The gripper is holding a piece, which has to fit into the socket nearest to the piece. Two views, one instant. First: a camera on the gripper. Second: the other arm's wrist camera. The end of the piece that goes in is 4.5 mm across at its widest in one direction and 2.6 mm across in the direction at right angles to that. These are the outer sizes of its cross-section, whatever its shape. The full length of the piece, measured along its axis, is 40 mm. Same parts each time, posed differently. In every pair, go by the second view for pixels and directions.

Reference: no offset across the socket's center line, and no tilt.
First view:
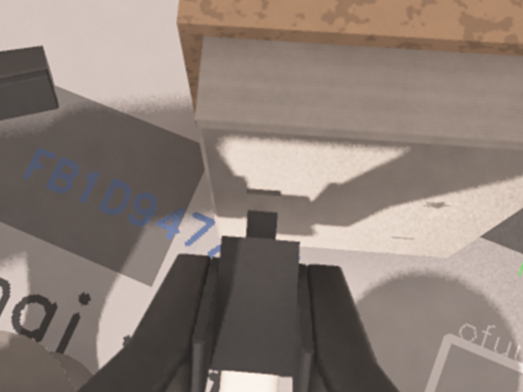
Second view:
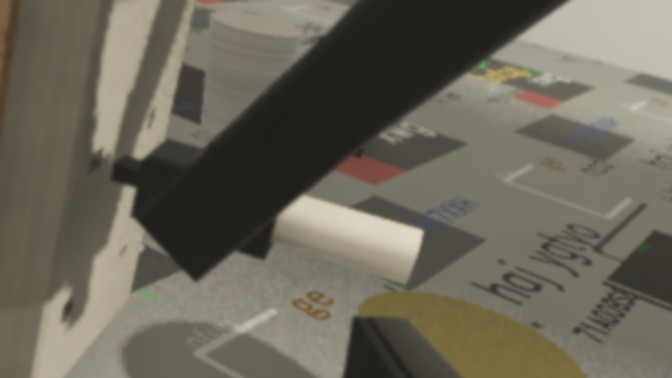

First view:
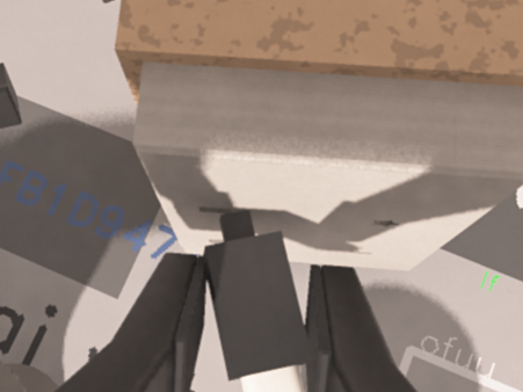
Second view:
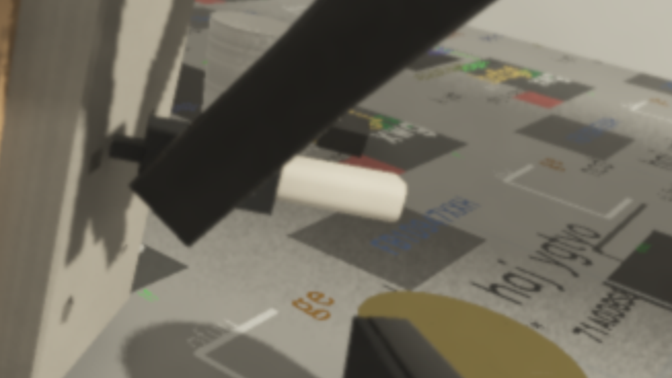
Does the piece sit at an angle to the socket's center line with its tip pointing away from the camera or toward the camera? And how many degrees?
toward, 16°

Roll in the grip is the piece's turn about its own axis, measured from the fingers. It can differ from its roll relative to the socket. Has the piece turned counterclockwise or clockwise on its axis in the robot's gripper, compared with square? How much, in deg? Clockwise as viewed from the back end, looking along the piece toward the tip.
clockwise, 6°

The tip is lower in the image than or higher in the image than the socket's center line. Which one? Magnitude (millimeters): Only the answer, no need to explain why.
higher, 3 mm

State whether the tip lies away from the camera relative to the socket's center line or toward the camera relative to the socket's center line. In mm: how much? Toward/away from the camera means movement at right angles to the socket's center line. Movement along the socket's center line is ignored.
away, 2 mm

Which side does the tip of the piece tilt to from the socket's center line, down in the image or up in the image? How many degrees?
down, 6°

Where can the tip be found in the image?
(110, 145)
